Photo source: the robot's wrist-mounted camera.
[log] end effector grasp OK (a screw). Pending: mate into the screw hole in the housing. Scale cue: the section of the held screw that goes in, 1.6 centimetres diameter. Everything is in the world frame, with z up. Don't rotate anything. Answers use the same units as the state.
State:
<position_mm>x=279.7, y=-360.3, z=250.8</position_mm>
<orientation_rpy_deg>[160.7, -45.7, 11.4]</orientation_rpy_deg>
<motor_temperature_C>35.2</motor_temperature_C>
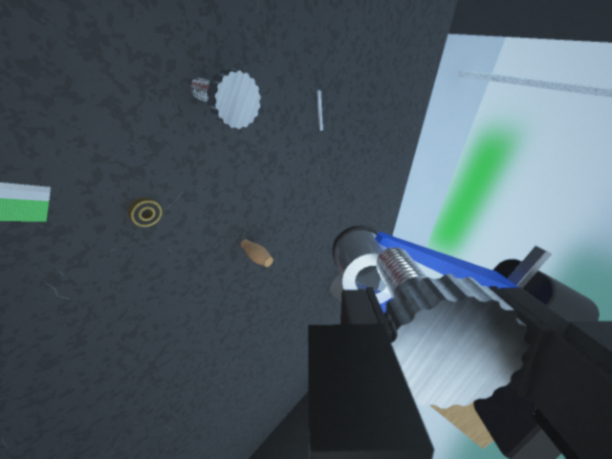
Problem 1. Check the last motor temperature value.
35.2 C
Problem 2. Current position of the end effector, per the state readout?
x=279.7, y=-360.3, z=250.8
